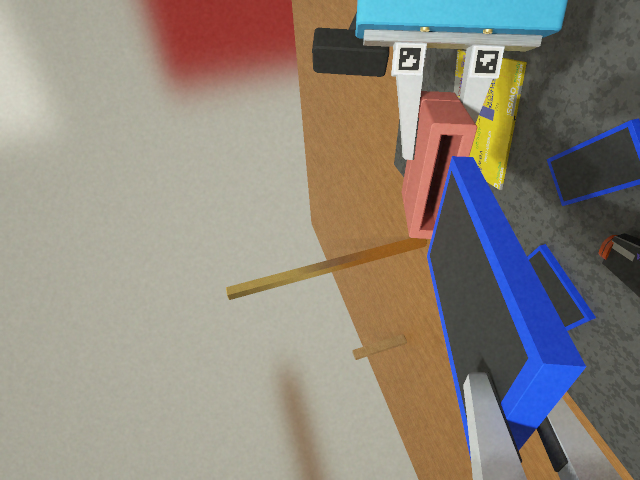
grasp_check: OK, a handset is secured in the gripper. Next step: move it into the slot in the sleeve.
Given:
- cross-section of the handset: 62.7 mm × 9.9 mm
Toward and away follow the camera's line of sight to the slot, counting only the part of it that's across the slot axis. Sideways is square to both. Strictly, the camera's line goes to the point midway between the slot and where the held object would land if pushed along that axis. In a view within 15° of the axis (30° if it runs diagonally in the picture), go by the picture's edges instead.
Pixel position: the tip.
(447, 211)
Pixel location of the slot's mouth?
(439, 188)
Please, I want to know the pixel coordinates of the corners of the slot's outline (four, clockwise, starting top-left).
(441, 135), (462, 136), (437, 231), (420, 230)
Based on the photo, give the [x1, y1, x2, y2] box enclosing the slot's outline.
[420, 135, 462, 231]
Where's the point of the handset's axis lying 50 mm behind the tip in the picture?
(469, 277)
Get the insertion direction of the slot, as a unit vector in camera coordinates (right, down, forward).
[0.07, -0.62, 0.78]
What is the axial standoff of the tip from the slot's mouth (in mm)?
28 mm
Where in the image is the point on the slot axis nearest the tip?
(448, 215)
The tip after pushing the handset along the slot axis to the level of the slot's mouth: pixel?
(438, 184)
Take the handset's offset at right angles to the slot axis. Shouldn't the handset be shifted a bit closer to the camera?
No
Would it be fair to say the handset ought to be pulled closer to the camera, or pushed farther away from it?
pushed
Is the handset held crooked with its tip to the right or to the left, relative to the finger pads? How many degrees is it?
right, 3.8°
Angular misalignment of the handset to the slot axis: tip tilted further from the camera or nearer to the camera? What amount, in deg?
0.0°
